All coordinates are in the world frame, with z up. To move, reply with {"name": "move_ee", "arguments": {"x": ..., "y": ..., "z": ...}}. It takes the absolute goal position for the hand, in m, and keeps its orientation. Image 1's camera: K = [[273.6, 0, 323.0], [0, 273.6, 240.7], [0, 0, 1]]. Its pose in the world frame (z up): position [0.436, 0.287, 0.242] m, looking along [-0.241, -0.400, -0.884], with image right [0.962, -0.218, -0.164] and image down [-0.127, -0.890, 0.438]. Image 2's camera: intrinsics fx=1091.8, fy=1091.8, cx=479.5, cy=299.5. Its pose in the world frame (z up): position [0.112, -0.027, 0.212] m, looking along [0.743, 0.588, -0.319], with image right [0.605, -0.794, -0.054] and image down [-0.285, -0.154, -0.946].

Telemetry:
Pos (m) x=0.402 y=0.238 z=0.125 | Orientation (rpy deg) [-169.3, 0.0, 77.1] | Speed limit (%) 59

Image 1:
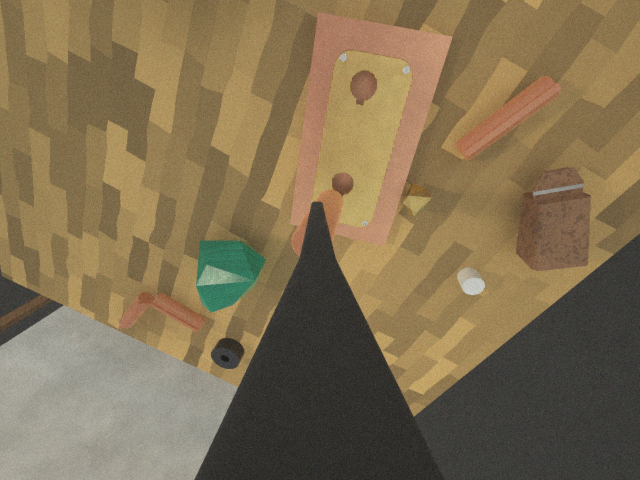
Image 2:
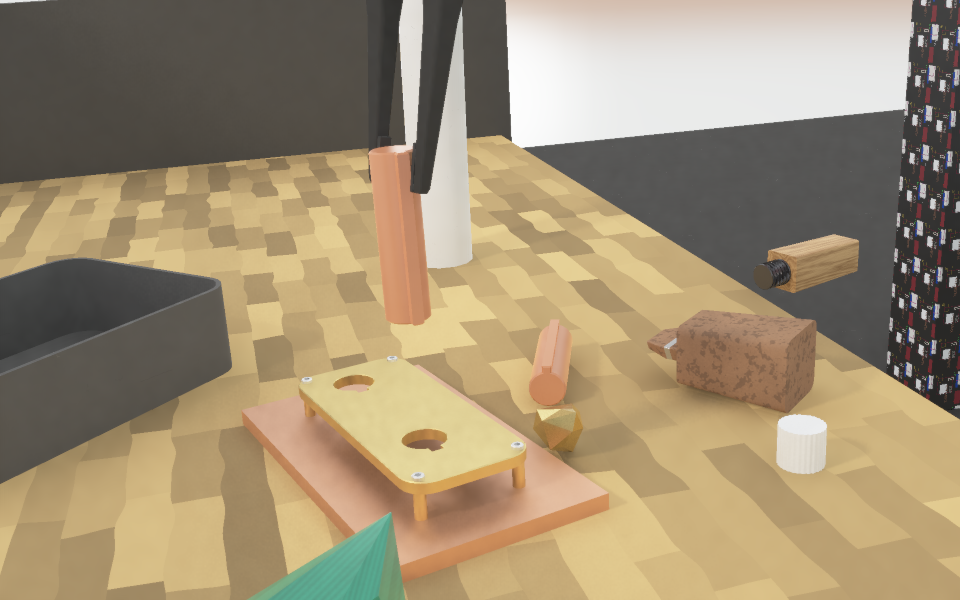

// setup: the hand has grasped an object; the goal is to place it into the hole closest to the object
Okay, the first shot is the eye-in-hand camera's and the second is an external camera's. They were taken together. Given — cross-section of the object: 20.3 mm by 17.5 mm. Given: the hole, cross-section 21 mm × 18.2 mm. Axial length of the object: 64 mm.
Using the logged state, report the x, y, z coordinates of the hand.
x=0.402 y=0.238 z=0.125
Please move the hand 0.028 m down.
{"name": "move_ee", "arguments": {"x": 0.402, "y": 0.238, "z": 0.097}}
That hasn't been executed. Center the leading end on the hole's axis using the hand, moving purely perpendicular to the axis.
{"name": "move_ee", "arguments": {"x": 0.404, "y": 0.237, "z": 0.125}}
